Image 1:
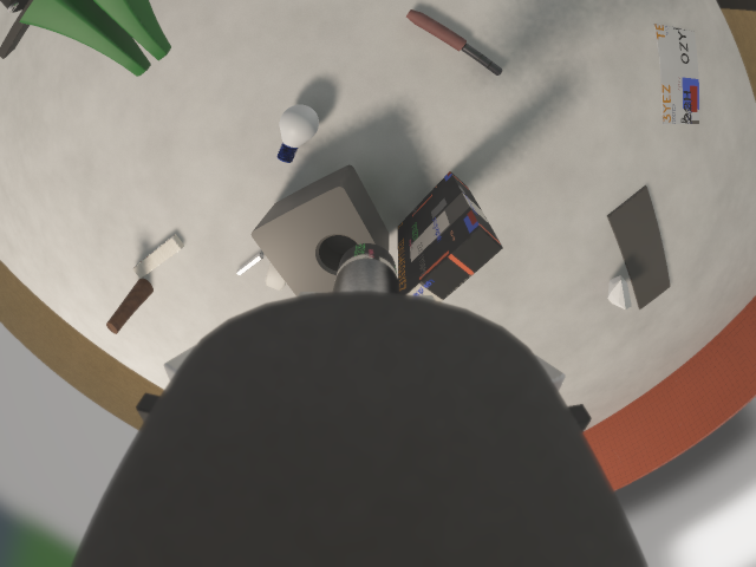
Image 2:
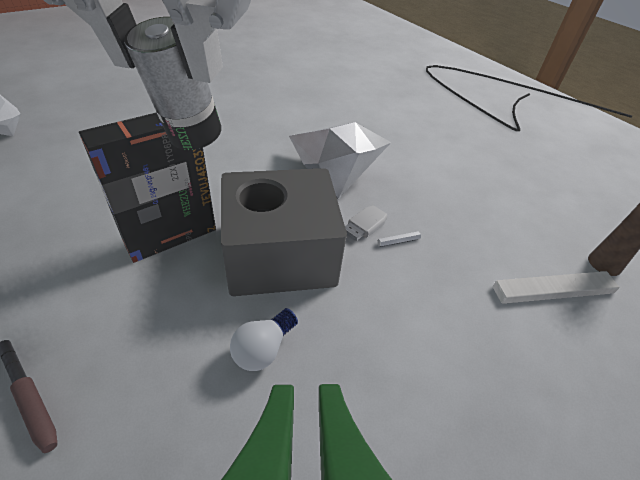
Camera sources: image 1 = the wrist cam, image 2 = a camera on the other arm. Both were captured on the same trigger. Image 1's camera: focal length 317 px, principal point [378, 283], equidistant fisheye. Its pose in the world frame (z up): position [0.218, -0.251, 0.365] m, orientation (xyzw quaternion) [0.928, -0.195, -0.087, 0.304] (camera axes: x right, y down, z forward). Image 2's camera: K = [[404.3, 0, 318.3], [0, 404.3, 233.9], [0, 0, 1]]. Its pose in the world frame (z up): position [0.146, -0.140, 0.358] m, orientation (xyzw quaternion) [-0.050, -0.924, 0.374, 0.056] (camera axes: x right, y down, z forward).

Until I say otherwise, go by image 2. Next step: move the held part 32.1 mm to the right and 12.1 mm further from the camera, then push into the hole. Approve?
Not yet. Tilt the held part's rear end 8 degrees to the right and 8 degrees further from the camera, pivoting on its tip. Then make that move, and slide it straight in.
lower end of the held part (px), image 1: [367, 270]
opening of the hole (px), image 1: [339, 255]
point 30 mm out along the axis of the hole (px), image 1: [332, 283]
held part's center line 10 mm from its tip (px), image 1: [367, 279]
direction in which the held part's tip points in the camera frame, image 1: [-0.02, -0.43, 0.90]
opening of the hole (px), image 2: [261, 194]
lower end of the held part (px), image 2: [195, 132]
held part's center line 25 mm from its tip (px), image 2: [178, 88]
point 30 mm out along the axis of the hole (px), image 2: [260, 154]
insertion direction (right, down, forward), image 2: [-0.07, 0.70, 0.71]
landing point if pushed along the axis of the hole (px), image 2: [209, 212]
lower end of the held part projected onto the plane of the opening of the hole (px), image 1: [373, 219]
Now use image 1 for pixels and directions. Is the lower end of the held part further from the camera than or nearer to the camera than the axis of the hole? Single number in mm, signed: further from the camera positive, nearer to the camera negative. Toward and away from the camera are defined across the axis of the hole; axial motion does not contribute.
-30.3
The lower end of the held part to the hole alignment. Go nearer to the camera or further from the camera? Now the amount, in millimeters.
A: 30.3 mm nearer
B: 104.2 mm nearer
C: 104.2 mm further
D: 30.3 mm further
D
